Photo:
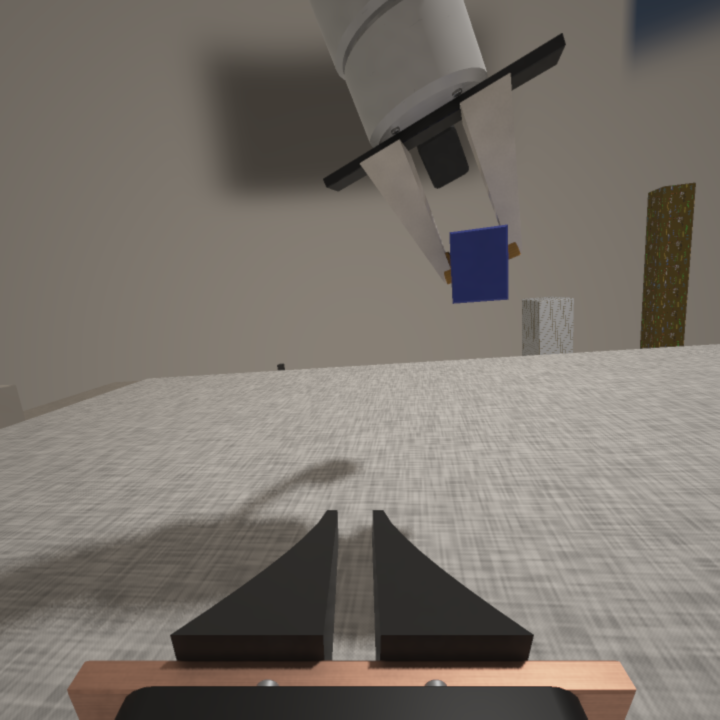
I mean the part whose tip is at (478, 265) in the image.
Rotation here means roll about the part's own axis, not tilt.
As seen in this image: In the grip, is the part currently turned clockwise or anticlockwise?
Clockwise

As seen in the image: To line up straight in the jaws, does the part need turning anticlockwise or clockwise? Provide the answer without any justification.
Anticlockwise

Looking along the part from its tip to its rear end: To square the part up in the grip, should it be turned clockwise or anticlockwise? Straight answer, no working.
Anticlockwise
